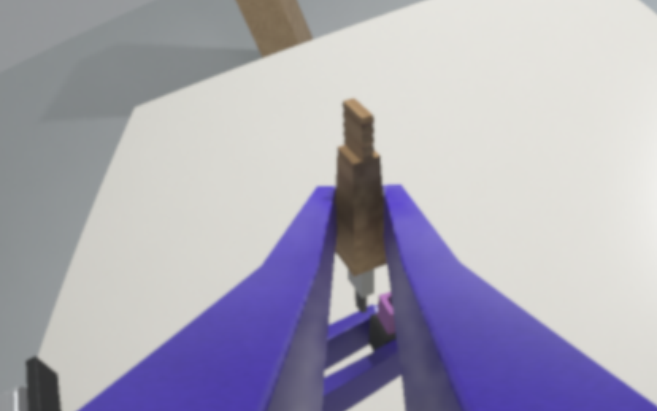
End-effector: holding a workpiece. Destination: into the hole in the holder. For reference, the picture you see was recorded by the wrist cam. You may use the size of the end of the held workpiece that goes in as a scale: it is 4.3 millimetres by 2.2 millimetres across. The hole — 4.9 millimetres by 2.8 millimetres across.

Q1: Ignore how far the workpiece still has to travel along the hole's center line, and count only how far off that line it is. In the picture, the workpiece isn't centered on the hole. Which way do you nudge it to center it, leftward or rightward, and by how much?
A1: Rightward, 8.6 mm
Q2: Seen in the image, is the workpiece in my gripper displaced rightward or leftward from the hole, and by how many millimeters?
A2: Leftward, 8.6 mm
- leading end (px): [361, 307]
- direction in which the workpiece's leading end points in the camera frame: [0.00, 0.86, 0.51]
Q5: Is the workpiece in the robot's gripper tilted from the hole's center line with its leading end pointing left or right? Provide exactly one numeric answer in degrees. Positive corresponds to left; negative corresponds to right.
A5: -3
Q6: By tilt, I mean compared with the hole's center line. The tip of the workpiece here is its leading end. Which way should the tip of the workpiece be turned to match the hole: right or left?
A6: Left
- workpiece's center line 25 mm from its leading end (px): [360, 234]
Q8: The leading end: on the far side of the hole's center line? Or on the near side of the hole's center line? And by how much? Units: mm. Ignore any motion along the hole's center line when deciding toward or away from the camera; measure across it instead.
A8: 12.4 mm to the near side
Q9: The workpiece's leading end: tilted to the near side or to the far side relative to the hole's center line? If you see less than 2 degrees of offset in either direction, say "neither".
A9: neither
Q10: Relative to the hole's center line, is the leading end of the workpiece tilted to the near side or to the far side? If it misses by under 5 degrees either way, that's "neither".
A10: neither
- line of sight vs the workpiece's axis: 43 degrees
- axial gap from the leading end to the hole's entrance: 10.2 mm
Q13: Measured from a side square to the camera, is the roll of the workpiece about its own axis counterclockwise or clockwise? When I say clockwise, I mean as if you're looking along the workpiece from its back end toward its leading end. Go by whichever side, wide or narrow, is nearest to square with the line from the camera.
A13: counterclockwise
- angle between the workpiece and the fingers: 66 degrees
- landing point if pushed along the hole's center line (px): [360, 332]
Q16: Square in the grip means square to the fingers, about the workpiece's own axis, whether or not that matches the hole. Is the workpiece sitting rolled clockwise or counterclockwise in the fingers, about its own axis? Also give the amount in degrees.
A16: Can't tell exactly from this view: probably between 3 degrees counterclockwise and 37 degrees counterclockwise. A closer look or another angle would help.
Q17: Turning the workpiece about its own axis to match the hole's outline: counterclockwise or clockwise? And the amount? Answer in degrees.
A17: Unclear from this view: probably between 10 degrees clockwise and 24 degrees counterclockwise. I'd look again from closer, or from another side.
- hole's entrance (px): [394, 301]
